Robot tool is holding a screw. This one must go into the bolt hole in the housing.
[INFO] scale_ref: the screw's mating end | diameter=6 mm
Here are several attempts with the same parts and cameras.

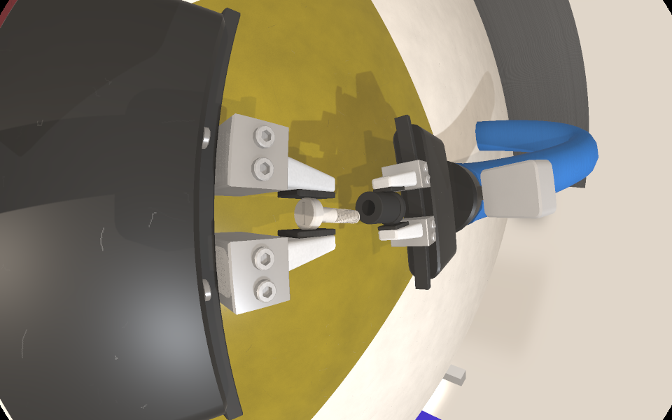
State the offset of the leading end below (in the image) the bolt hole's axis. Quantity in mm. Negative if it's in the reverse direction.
4.1
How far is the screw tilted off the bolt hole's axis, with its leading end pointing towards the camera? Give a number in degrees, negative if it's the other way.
0
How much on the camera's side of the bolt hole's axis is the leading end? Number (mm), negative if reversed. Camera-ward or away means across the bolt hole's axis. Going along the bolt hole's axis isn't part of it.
-0.1
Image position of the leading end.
(354, 216)
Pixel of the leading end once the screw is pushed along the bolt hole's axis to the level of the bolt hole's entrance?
(368, 216)

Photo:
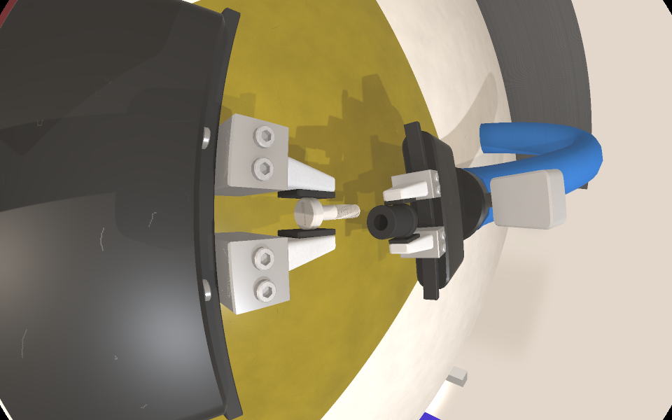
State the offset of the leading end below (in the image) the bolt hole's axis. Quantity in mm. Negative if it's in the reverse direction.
-5.5
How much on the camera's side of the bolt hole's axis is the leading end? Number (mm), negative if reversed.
-6.9
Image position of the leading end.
(354, 210)
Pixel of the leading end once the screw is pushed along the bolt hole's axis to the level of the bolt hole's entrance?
(367, 211)

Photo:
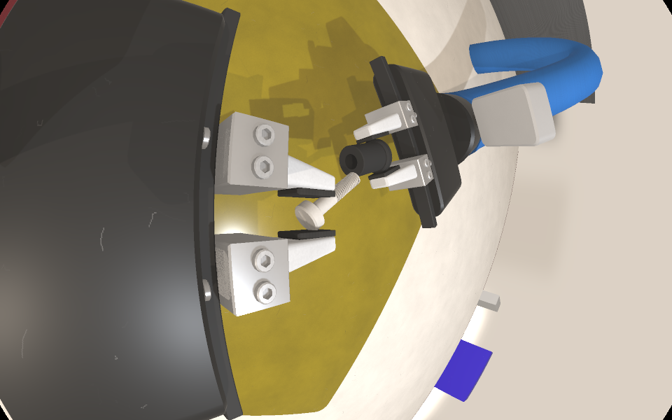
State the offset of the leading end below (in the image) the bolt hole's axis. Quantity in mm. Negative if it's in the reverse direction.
7.4
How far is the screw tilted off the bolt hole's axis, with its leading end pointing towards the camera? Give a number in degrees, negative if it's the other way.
6
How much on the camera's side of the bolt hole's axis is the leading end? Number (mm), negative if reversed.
8.4
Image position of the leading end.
(354, 177)
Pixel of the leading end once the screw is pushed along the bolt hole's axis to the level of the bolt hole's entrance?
(368, 173)

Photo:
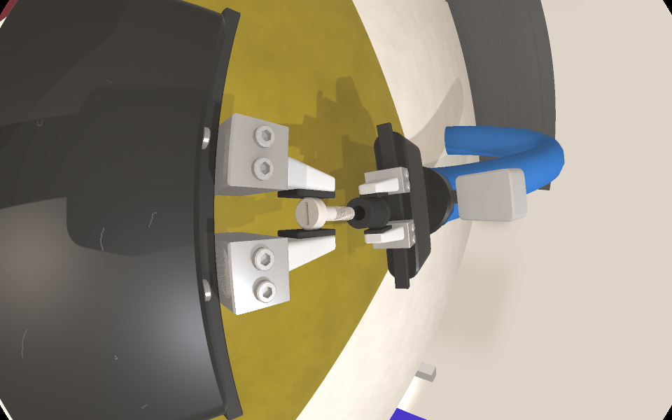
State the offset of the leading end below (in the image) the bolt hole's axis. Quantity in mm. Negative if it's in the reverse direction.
0.1
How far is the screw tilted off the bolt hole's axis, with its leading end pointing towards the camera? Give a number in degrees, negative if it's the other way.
0
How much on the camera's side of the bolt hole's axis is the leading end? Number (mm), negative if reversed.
2.2
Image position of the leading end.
(349, 213)
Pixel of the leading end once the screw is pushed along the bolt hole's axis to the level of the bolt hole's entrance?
(362, 213)

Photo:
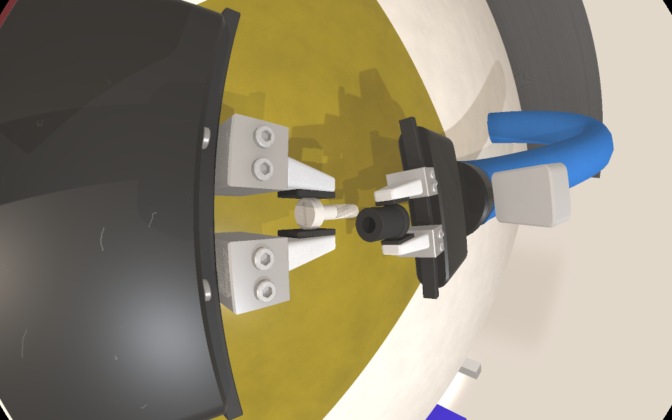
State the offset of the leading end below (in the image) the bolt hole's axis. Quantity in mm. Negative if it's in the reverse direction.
-7.0
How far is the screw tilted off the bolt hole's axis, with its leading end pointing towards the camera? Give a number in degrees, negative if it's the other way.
-6
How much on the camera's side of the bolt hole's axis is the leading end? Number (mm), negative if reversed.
-3.2
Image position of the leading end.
(353, 210)
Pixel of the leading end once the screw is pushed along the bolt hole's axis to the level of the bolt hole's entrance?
(361, 210)

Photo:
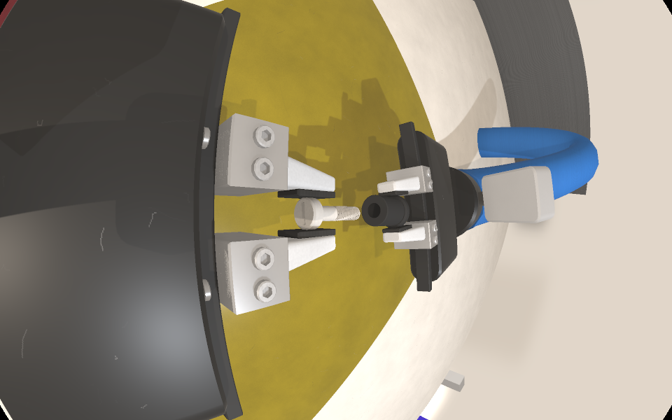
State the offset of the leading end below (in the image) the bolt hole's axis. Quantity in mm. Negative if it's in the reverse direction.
1.7
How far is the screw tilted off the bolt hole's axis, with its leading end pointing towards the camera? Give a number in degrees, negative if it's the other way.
0
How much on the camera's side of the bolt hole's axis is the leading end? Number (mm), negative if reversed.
0.6
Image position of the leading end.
(354, 213)
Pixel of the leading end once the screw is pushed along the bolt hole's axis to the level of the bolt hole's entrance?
(374, 213)

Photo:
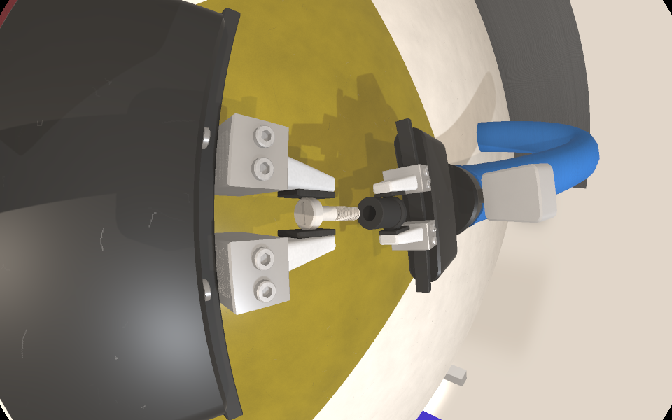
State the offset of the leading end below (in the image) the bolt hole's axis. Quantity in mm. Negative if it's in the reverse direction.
0.0
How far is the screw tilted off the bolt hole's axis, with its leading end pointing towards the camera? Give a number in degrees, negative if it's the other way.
0
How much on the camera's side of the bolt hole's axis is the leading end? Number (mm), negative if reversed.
0.0
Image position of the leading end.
(354, 213)
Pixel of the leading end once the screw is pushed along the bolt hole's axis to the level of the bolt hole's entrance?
(369, 213)

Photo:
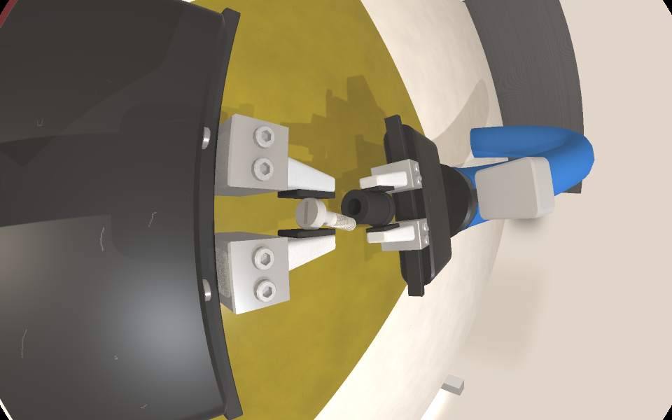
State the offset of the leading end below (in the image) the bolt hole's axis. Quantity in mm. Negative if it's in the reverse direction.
7.8
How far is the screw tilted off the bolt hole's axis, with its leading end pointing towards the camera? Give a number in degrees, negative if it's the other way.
-5
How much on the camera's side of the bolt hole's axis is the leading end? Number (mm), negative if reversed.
-0.9
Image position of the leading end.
(350, 224)
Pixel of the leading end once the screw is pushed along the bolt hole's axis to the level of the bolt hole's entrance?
(352, 224)
